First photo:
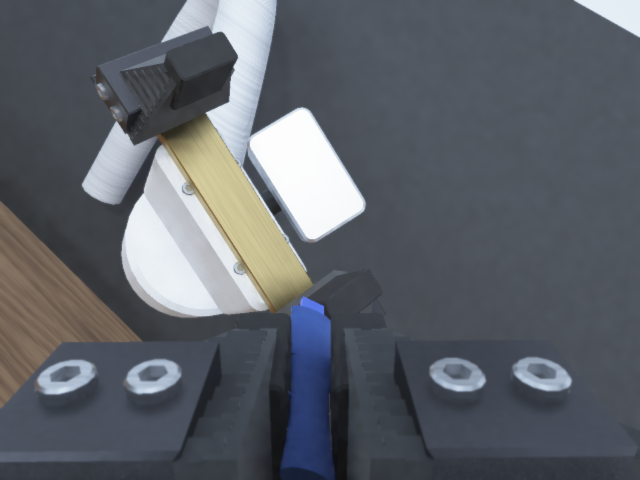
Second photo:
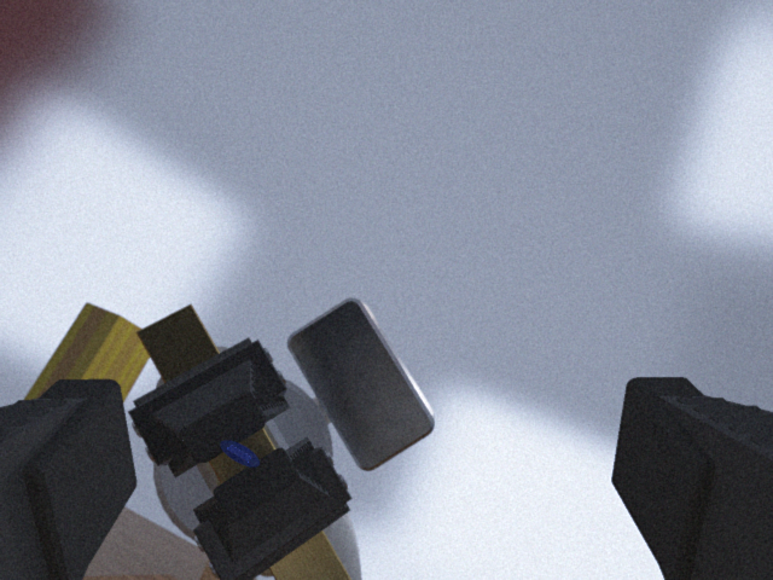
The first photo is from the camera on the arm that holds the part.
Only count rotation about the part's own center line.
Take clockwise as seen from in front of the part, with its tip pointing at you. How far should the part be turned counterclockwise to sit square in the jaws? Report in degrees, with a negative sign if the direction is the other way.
-28
